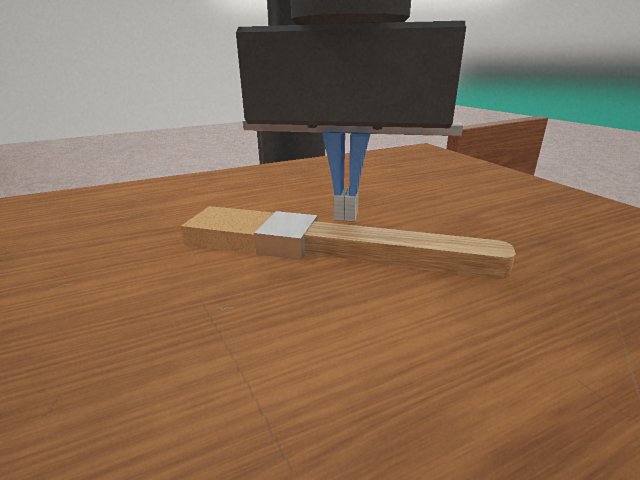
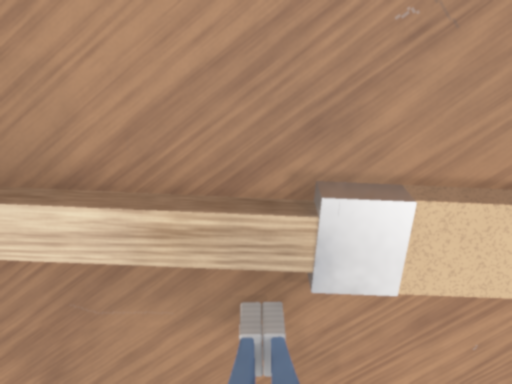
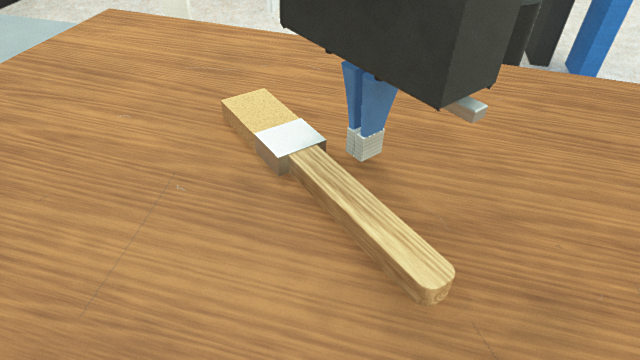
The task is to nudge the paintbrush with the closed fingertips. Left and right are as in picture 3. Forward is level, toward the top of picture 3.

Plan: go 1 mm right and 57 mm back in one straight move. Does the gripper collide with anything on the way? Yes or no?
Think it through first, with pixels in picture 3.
Path of the gripper's tip: (363, 151) to (375, 225)
Height above the table: 7 mm to 7 mm
After 25 mm, a finger hits the paintbrush at (350, 174).
Answer: Yes
